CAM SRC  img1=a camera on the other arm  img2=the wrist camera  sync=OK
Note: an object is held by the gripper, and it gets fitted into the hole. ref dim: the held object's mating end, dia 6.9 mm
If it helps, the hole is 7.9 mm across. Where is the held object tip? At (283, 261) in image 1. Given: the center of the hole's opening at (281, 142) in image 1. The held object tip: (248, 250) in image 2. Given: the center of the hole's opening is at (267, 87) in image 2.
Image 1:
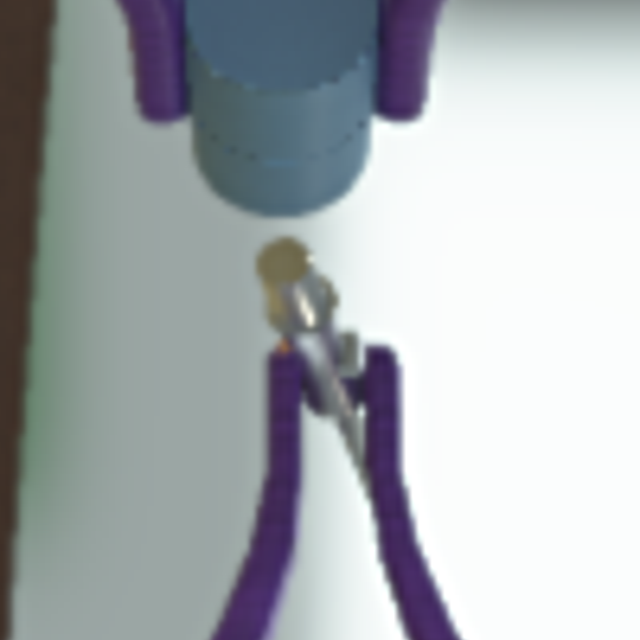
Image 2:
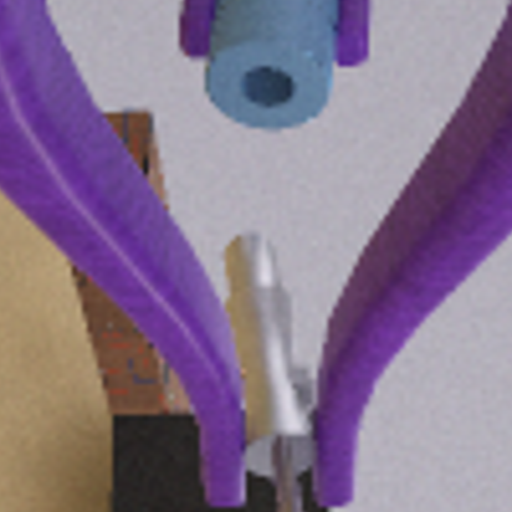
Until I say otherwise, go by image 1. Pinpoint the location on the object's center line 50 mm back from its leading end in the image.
(356, 435)
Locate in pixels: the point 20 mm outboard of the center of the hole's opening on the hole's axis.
(281, 233)
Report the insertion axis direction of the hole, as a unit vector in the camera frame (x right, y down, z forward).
[0.00, -0.34, -0.94]
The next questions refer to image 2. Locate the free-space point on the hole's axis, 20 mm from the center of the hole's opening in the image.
(254, 183)
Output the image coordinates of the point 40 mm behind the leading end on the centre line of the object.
(287, 492)
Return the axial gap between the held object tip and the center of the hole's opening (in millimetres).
30.7 mm
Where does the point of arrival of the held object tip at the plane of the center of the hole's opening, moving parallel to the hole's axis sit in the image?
(268, 97)
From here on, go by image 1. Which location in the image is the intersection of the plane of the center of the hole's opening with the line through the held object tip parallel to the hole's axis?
(283, 125)
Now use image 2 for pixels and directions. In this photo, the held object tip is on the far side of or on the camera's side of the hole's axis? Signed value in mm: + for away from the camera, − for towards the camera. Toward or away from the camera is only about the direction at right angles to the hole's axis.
+2.0
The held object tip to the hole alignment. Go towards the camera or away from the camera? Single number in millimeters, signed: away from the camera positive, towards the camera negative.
-2.0
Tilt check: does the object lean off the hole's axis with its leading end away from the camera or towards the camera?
Away
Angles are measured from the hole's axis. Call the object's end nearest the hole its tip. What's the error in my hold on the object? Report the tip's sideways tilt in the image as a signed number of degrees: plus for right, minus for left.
-12°
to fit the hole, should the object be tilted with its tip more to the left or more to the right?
right
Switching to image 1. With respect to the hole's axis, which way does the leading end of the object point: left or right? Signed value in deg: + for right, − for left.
-12
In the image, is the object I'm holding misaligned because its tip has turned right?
No
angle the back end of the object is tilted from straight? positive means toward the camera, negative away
+3°
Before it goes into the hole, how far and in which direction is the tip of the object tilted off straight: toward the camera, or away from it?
3° away from the camera
